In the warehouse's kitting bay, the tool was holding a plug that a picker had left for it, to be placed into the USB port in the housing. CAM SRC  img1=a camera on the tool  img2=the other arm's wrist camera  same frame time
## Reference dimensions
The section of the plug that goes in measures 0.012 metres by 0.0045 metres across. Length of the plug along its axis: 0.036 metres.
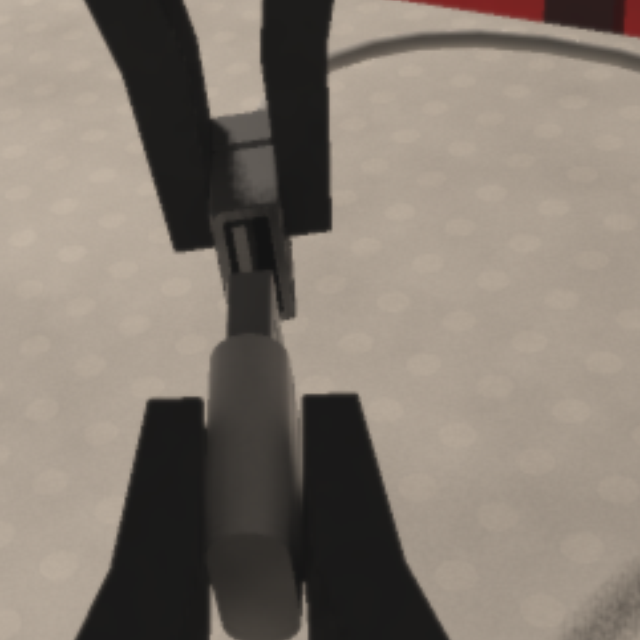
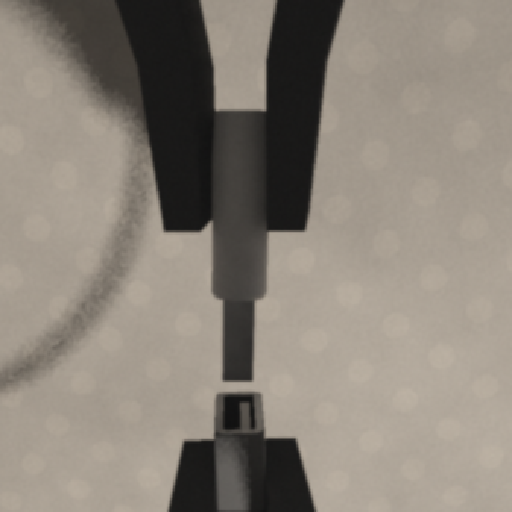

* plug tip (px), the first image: [257, 314]
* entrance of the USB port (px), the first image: [253, 268]
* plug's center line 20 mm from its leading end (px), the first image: [256, 455]
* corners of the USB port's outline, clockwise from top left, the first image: [221, 221], [268, 215], [284, 312], [240, 318]
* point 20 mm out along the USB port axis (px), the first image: [256, 381]
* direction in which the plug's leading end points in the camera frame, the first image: [0.03, -0.69, 0.72]
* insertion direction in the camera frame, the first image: [0.01, -0.61, 0.79]
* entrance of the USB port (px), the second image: [239, 411]
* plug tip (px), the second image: [238, 370]
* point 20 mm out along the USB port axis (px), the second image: [235, 282]
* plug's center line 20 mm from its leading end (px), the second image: [240, 234]
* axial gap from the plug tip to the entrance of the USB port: 0.0058 m
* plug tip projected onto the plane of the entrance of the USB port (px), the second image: [238, 405]
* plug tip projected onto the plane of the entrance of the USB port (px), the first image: [256, 284]
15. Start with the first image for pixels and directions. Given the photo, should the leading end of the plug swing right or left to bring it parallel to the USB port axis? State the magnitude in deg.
left, 1°
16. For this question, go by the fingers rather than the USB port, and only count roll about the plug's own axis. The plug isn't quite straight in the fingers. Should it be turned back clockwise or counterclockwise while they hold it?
It should be turned back clockwise, 7 degrees.
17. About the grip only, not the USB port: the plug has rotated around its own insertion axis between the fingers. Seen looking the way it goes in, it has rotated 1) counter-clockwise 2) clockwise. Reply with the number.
1
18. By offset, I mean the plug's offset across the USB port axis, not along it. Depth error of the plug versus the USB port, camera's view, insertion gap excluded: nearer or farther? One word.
farther
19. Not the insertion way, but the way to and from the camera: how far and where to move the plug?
2.1 mm closer to the camera
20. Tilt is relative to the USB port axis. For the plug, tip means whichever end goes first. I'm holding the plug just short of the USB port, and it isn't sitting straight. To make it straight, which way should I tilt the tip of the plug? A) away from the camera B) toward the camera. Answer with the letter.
A
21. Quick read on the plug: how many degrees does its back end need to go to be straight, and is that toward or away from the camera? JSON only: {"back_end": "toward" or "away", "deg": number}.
{"back_end": "toward", "deg": 6}
